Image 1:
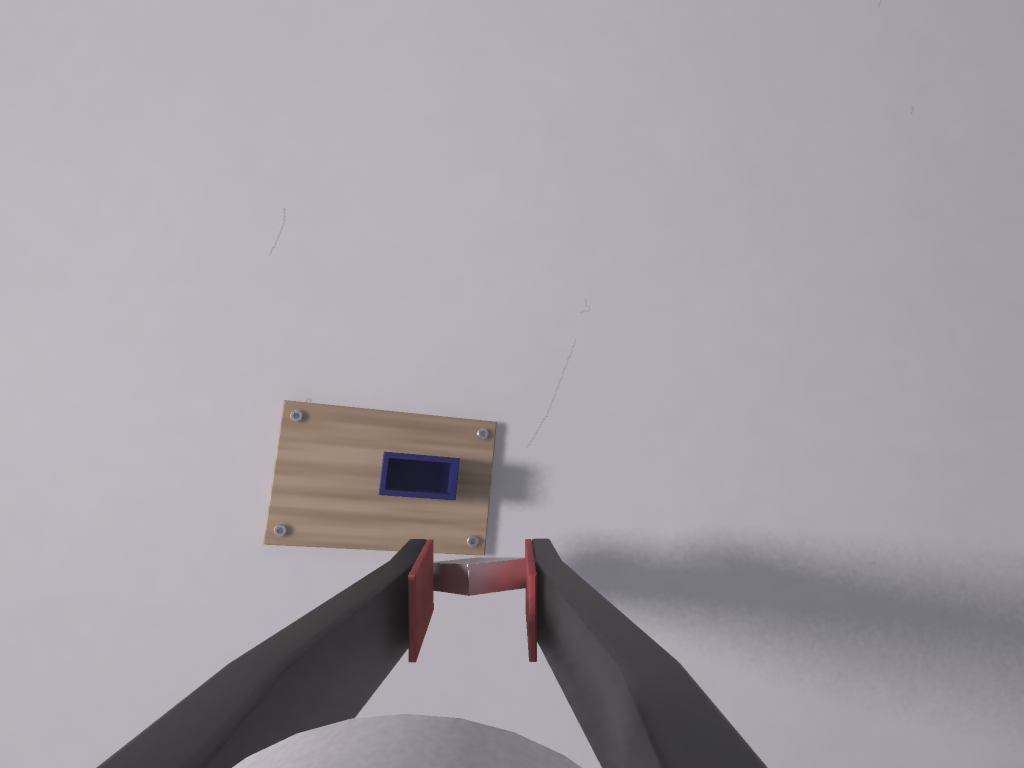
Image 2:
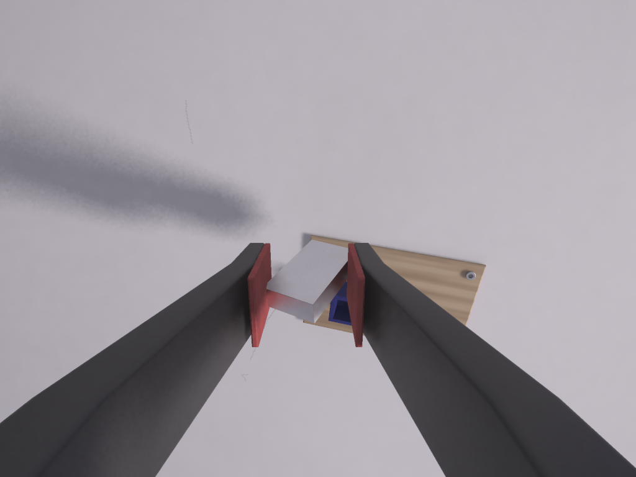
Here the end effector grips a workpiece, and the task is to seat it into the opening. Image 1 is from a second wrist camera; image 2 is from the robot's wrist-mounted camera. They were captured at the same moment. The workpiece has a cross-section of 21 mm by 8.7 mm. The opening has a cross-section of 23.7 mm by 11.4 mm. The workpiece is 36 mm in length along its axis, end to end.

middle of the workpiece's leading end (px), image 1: (452, 572)
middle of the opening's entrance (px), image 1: (420, 476)
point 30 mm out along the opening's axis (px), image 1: (425, 480)
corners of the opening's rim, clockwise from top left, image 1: (388, 457), (453, 463), (450, 494), (384, 489)
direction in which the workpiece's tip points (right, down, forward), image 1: [-0.49, 0.26, 0.83]
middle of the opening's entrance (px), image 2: (358, 314)
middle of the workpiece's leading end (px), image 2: (333, 253)
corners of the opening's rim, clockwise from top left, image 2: (335, 299), (385, 309), (381, 329), (332, 318)
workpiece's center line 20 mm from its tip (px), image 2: (310, 279)
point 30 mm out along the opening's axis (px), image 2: (350, 358)
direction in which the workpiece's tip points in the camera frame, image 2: [0.49, -0.48, 0.73]
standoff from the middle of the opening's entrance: 5 mm
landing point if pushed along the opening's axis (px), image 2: (335, 247)
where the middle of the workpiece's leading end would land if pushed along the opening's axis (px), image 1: (450, 569)

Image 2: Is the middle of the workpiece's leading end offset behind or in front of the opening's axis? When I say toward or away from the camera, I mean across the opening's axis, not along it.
in front

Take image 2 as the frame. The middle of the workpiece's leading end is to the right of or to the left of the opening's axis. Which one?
left

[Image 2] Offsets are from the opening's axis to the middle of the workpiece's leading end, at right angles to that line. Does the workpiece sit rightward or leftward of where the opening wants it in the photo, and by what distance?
Leftward, 18 mm

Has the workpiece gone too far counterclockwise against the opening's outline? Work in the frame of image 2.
Yes

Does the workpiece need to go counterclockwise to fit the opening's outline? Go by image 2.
No

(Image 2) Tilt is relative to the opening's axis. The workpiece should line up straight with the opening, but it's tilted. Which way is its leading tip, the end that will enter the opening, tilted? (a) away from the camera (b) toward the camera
b

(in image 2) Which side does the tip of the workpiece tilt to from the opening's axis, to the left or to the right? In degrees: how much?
right, 15°

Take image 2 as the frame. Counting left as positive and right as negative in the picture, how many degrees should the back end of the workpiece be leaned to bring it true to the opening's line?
-15°
